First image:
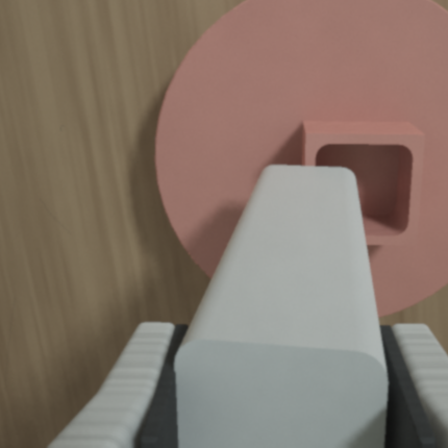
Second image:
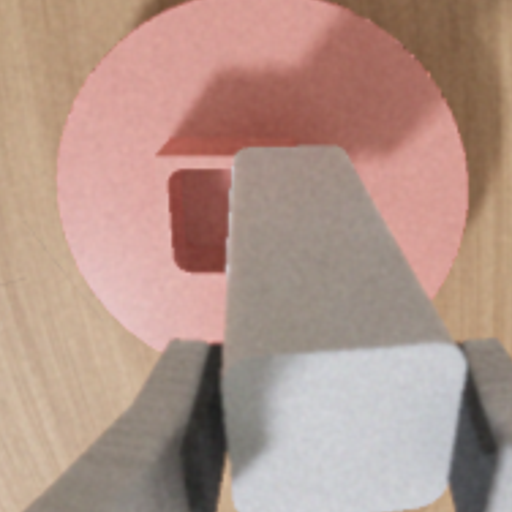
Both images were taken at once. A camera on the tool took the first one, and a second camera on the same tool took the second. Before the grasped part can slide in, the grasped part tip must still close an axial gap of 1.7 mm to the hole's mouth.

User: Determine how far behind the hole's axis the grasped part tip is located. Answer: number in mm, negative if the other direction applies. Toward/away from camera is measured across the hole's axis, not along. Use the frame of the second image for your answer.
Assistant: -11.0
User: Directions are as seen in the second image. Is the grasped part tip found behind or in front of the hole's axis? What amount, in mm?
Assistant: in front, 11.0 mm
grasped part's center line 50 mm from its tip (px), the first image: (297, 282)
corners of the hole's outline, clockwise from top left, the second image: (166, 168), (282, 168), (283, 274), (174, 272)
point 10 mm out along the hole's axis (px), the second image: (221, 236)
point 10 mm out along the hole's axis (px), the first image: (367, 200)
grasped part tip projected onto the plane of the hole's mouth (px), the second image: (291, 199)
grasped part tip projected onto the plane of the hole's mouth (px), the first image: (306, 209)
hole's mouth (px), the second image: (225, 223)
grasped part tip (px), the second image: (291, 202)
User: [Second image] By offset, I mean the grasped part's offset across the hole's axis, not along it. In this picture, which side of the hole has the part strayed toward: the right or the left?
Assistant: It has strayed toward the right.
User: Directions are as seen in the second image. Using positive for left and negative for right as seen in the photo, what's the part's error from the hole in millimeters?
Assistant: -17.3 mm
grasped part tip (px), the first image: (306, 211)
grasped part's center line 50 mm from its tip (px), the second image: (308, 284)
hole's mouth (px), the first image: (362, 190)
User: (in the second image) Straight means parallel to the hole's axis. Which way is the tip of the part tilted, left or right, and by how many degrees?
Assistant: Left, 5 degrees
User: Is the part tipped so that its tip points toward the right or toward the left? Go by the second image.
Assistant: Its tip points toward the left.
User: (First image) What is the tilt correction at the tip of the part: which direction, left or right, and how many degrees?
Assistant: Left, 5°
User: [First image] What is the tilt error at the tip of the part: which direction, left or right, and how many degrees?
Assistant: Right, 5°
